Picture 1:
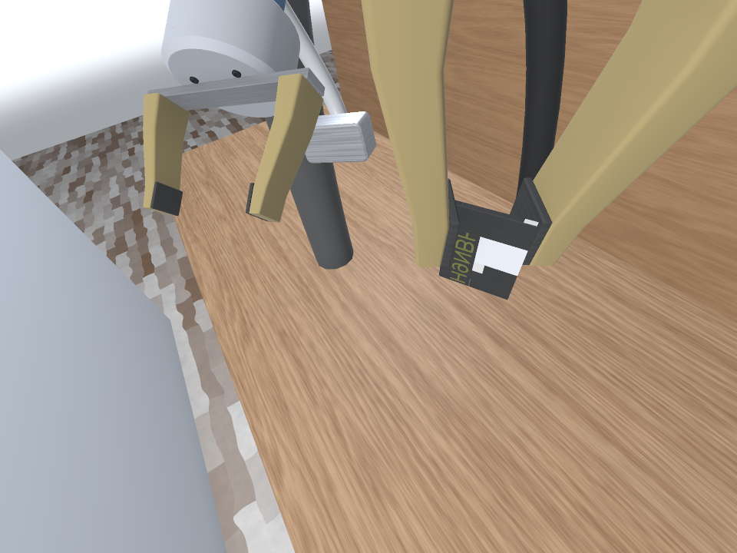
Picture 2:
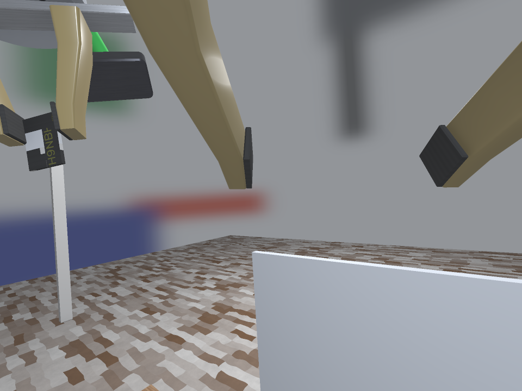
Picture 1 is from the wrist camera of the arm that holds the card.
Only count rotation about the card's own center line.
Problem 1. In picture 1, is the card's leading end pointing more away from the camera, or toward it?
Away

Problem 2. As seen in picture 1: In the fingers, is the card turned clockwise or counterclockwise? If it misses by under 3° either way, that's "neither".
Clockwise

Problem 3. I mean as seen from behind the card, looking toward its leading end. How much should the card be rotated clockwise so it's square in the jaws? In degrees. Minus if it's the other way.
-29

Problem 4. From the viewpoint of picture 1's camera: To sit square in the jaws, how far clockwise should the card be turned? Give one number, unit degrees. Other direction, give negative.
-29
